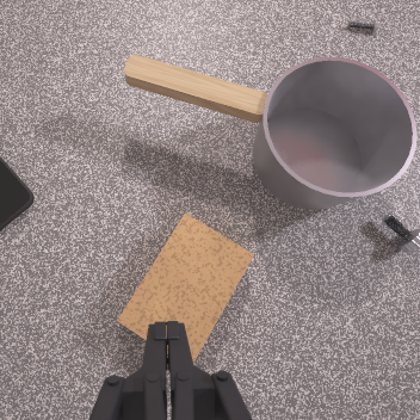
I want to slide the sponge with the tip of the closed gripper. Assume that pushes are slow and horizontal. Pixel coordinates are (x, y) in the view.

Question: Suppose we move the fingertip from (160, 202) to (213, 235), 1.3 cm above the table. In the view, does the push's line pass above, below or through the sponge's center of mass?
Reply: Above it

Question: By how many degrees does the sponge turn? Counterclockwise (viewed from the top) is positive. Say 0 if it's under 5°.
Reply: -34
